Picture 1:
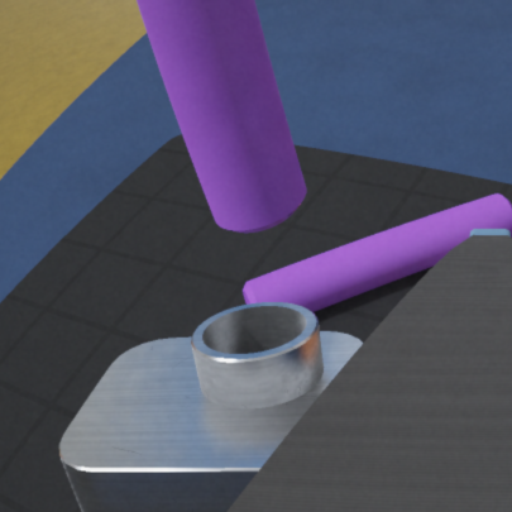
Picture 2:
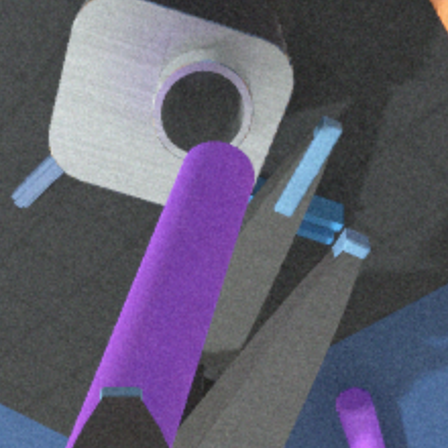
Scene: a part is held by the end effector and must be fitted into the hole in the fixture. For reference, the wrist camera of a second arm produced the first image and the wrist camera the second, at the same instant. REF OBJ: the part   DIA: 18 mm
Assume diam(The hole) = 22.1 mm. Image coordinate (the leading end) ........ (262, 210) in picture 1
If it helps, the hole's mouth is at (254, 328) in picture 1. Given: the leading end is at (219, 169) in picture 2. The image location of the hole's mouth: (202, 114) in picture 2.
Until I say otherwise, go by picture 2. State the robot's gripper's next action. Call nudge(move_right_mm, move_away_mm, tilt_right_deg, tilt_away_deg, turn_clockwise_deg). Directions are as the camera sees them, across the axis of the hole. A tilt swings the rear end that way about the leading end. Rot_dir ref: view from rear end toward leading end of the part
nudge(-4.4, -5.0, 13, -13, 0)
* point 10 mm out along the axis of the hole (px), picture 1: (247, 283)
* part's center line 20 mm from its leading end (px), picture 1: (231, 116)
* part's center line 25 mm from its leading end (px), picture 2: (196, 234)
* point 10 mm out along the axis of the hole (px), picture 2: (201, 127)
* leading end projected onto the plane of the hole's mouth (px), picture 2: (218, 132)
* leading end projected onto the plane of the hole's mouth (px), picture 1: (278, 334)
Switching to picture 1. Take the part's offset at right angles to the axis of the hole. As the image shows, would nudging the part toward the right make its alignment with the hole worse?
Yes
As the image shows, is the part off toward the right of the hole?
Yes
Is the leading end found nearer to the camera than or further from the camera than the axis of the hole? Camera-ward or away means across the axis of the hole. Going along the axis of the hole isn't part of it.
nearer
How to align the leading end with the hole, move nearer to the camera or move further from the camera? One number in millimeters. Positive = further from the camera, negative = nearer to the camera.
5
